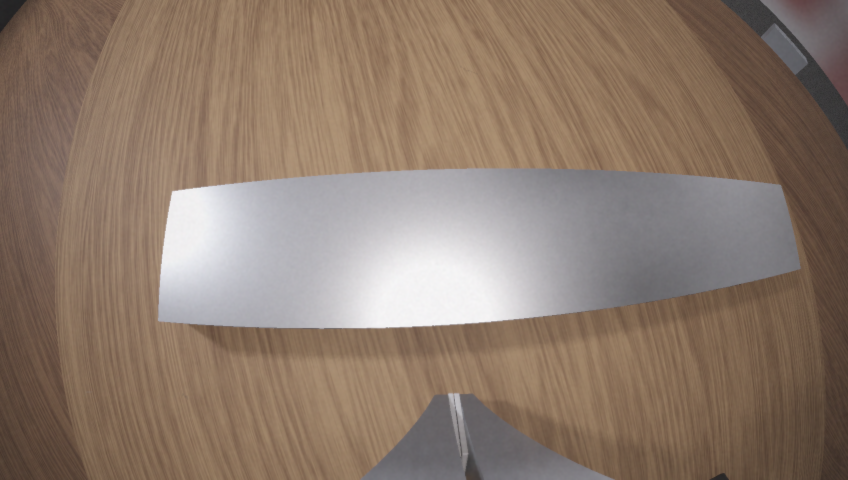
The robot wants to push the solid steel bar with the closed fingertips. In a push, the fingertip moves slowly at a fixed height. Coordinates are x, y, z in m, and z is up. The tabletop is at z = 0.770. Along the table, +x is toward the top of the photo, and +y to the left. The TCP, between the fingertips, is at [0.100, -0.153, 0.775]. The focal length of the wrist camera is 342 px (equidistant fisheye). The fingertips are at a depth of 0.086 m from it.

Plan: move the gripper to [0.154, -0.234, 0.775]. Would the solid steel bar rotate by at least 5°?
Yes.
